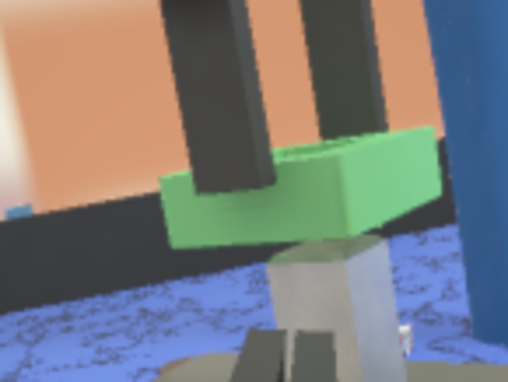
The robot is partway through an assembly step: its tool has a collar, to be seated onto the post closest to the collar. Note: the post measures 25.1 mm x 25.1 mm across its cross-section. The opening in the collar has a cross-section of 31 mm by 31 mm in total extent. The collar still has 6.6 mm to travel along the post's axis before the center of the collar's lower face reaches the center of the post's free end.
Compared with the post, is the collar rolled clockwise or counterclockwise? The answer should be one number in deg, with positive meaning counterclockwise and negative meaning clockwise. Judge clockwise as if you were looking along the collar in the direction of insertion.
0

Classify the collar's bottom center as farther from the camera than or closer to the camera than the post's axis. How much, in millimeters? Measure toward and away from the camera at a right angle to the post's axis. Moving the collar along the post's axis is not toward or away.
Can't tell exactly from this view: probably between 11.0 mm closer and 12.0 mm farther. I'd look again from closer, or from another side.

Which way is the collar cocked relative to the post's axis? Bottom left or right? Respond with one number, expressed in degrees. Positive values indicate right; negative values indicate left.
0
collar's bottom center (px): [309, 220]
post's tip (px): [325, 244]
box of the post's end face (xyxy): [274, 234, 376, 255]
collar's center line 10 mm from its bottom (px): [304, 186]
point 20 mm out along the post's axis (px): [314, 173]
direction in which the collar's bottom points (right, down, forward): [0.17, 0.96, 0.20]
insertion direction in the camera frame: [0.17, 0.96, 0.20]
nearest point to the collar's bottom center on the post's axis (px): [322, 221]
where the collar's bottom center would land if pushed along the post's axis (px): [313, 243]
